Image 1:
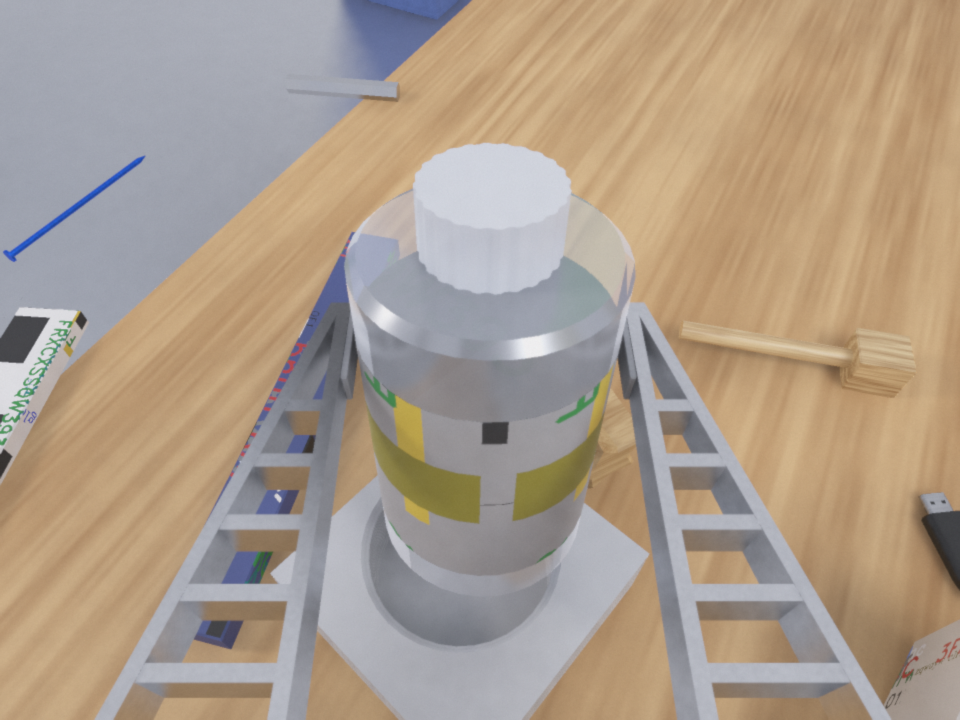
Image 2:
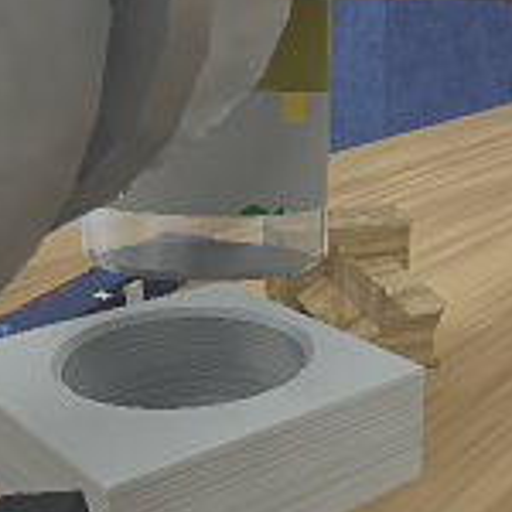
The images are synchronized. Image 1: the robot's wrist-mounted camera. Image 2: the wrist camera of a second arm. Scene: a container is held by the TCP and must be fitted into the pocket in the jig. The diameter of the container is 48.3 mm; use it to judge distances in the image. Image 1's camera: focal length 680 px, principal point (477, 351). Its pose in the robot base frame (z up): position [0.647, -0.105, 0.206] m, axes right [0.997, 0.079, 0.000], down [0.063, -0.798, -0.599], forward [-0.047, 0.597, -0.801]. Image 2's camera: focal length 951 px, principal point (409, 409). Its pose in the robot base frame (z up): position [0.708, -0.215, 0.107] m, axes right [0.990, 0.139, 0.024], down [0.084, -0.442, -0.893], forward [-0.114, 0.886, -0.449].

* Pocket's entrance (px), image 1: (461, 546)
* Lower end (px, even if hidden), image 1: (482, 506)
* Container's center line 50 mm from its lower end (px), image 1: (486, 371)
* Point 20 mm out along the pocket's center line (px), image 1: (459, 516)
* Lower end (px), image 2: (208, 259)
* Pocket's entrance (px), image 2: (185, 351)
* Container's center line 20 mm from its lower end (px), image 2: (205, 158)
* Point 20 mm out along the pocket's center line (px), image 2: (177, 260)
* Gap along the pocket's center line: 19.7 mm
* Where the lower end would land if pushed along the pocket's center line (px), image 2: (214, 347)
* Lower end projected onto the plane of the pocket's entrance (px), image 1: (481, 536)

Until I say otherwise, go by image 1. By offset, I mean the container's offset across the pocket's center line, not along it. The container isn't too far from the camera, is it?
Yes, it is.

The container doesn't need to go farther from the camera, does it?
No, it doesn't.

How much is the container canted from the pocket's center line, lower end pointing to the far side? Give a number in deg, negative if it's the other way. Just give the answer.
-7

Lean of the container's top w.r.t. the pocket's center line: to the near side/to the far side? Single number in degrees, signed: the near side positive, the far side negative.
-7
